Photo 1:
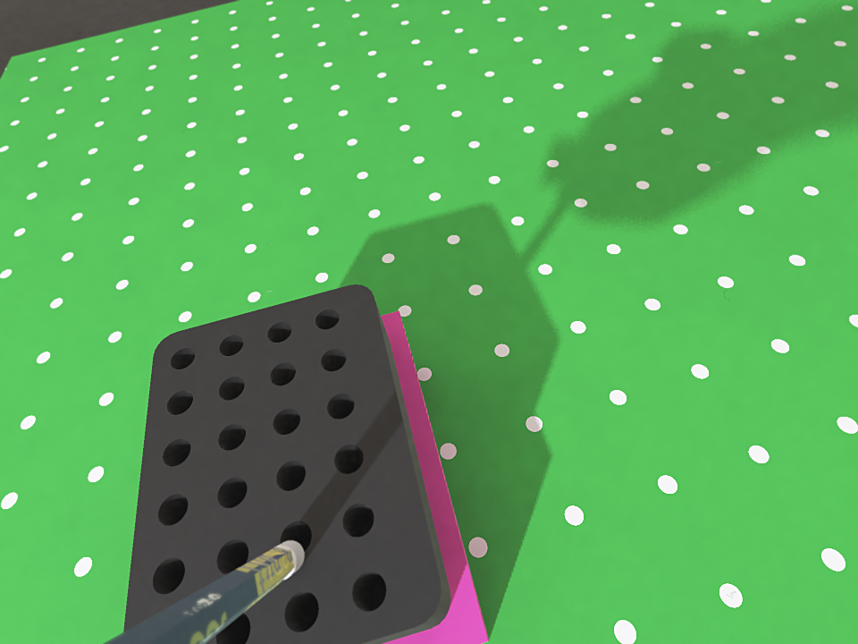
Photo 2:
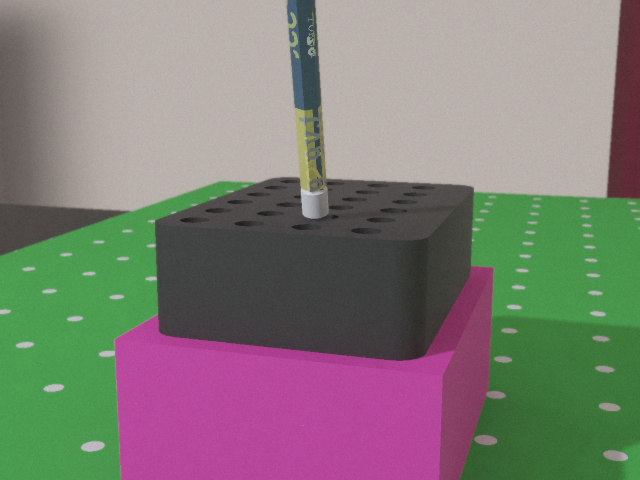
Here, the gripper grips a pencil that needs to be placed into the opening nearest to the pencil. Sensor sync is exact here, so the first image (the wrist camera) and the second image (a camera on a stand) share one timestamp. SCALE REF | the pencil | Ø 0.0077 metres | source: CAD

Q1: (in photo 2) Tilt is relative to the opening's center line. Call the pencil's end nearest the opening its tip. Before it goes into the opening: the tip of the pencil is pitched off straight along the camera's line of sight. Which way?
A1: Away from the lens
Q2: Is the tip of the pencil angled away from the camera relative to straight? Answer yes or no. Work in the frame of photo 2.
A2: yes
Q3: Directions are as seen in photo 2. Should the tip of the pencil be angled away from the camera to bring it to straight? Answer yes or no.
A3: no
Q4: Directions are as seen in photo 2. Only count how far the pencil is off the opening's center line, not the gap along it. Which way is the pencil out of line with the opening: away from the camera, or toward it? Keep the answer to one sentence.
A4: It is out of line toward the camera.
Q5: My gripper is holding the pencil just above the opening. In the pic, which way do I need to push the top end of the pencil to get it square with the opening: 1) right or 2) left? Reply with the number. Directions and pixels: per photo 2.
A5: 1
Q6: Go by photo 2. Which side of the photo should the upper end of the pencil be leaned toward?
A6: The right.
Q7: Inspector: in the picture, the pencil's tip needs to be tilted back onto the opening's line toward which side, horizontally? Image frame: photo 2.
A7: Left
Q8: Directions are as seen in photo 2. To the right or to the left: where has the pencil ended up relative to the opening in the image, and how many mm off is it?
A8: To the left, 3 mm
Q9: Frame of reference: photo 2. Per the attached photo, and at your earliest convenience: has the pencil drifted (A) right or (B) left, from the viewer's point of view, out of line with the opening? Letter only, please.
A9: B
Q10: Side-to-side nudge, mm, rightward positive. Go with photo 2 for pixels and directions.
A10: 3 mm
